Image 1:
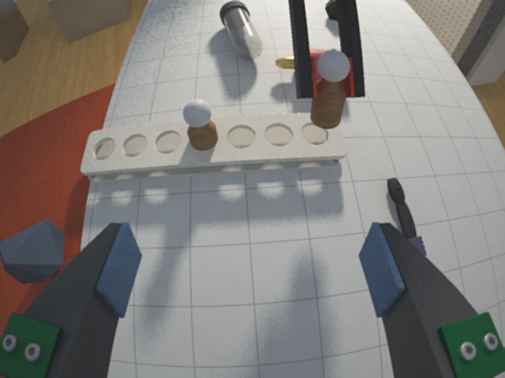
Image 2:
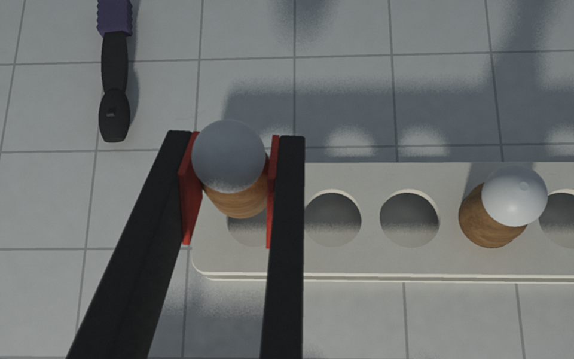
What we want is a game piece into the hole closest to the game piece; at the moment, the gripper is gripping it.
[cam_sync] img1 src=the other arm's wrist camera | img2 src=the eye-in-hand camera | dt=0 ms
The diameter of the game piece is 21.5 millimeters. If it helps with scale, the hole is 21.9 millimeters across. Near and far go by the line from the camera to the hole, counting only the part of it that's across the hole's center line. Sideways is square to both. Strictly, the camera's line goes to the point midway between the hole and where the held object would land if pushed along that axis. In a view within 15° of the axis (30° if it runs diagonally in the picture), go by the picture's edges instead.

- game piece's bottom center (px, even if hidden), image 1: (325, 118)
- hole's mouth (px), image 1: (314, 133)
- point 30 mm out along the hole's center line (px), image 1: (322, 107)
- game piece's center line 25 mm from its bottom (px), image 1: (329, 90)
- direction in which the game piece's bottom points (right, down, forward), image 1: [0.09, 0.52, 0.85]
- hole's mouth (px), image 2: (255, 217)
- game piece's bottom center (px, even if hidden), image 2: (241, 186)
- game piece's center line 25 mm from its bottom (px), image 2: (234, 171)
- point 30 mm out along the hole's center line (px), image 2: (245, 195)
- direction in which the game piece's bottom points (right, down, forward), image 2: [0.00, 0.19, 0.98]
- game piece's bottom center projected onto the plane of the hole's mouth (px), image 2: (249, 205)
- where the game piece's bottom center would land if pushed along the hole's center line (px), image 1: (319, 137)
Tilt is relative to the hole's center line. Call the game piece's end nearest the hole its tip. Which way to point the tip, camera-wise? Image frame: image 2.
Toward the camera.
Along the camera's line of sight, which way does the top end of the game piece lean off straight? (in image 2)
Toward the camera
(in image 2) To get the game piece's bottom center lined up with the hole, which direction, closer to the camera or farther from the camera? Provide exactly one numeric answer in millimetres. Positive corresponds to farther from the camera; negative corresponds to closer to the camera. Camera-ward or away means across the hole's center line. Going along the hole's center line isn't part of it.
-5.3
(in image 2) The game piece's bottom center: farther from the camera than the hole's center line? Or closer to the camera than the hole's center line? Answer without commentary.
farther
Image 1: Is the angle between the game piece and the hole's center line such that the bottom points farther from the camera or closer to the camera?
closer
